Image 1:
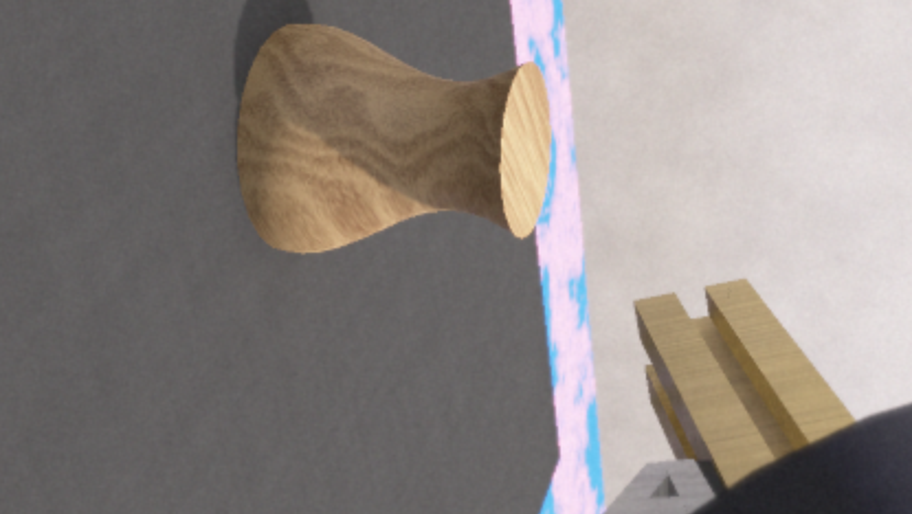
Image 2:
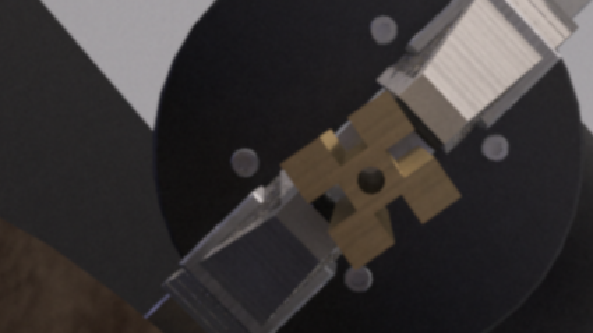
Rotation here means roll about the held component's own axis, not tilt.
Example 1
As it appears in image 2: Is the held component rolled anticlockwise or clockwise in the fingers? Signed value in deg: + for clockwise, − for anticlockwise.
8.8
